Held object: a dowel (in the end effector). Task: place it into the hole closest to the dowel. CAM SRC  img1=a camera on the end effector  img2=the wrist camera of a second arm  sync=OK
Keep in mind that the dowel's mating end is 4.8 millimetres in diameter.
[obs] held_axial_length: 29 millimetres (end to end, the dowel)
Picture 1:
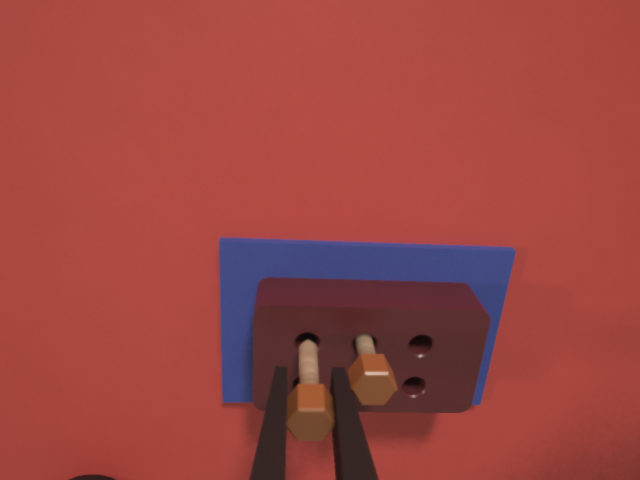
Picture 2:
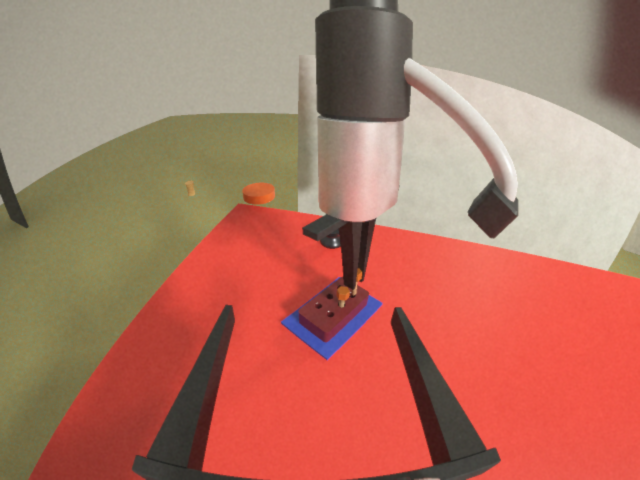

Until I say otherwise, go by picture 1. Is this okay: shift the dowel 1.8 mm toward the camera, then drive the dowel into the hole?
No. That move goes the wrong way. Swing the dowel's rear end 4 degrees toward the camera, pivoting on its tip. Shift the dowel 1.8 mm away from the camera. Then guide it straight in.
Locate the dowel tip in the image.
(307, 341)
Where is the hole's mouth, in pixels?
(307, 343)
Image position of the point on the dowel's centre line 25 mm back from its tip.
(310, 413)
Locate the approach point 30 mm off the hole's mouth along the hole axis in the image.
(311, 424)
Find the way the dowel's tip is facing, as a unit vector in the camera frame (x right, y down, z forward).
[-0.04, -0.46, 0.89]
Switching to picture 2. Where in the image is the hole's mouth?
(351, 295)
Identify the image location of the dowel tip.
(353, 294)
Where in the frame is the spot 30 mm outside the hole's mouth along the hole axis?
(355, 271)
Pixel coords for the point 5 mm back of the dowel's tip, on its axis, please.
(353, 291)
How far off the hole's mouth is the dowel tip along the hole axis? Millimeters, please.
1.5 mm
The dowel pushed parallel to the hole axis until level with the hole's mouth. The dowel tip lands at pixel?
(353, 296)
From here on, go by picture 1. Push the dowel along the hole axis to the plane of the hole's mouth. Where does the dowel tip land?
(307, 338)
